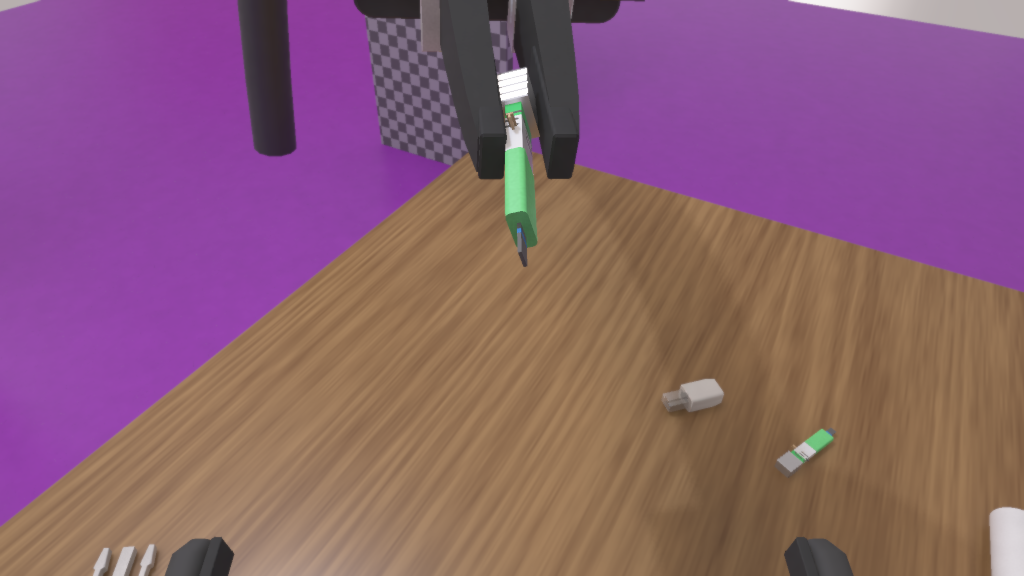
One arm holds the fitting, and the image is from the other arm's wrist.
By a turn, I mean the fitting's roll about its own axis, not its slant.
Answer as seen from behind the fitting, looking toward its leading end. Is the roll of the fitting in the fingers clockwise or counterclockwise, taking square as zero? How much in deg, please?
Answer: clockwise, 20°

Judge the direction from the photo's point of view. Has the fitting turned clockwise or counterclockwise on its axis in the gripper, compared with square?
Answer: counterclockwise

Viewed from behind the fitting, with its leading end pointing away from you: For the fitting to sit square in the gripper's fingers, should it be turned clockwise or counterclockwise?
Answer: counterclockwise
